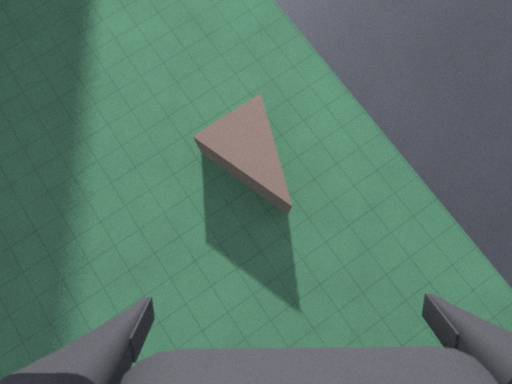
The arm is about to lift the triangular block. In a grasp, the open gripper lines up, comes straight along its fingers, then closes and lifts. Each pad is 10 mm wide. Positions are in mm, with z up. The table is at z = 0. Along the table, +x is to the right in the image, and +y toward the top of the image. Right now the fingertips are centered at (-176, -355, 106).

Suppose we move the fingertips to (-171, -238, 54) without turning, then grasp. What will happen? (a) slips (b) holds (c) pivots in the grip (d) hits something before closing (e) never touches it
e

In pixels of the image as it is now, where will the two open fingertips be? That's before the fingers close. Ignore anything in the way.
(199, 96) and (372, 92)

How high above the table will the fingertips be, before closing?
54 mm

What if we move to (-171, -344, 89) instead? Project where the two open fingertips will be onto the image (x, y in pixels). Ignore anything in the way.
(179, 277) and (415, 274)

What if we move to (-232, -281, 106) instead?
(37, 131) and (276, 127)

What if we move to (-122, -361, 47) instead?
(283, 307) and (475, 305)

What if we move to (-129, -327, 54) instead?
(270, 244) and (462, 241)
